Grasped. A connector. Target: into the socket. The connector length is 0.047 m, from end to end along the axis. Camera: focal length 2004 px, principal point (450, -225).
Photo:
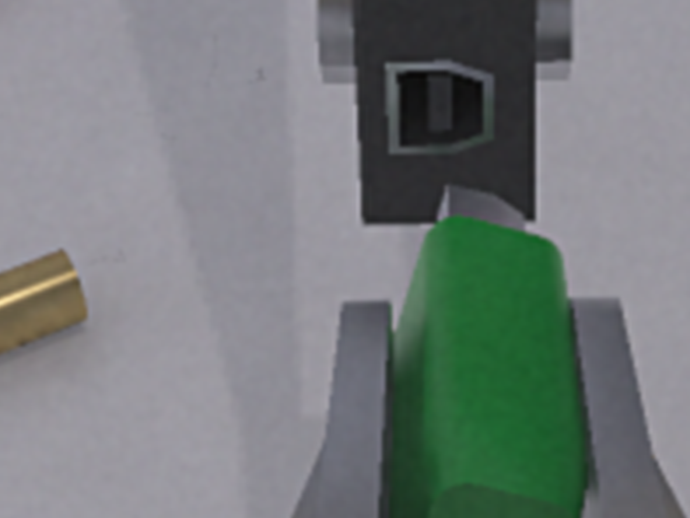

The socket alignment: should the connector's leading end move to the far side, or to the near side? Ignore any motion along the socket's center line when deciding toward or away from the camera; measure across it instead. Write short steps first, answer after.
Tip at (475, 232), socket at (440, 108)
Gap along the axis ≈ 12.8 mm
Pushed straight in, it lands at (472, 142)
Its miss has a component of 34.5 px to the far side
Scale that way ≈ 8.59 px/mm
Offset = 34.5 / 8.59 = 4.0 mm
Final answer: Near side

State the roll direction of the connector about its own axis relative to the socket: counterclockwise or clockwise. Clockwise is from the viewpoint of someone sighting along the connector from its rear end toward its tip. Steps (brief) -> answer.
Across its tip, its midline runs from (435, 222) to (515, 242)
Matched to the socket, that would run from (434, 233) to (516, 231)
So it's rolled about 17° clockwise
Final answer: Clockwise

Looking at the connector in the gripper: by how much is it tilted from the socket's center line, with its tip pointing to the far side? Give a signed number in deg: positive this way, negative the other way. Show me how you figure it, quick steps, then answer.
Tip at (475, 232)
30 mm back along its center line: (483, 423)
If it were straight, that would be at (483, 496)
The difference has a component of 64.8 px to the near side
At about 9.76 px/mm, that's 64.8 / 9.76 = 6.6 mm
Its rear end leans asin(6.6 / 30) = 13° that way, so its tip points to the far side
Final answer: 13
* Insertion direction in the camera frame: [-0.01, -0.46, 0.89]
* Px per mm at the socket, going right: 10.7
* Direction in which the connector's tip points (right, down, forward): [-0.01, -0.25, 0.97]
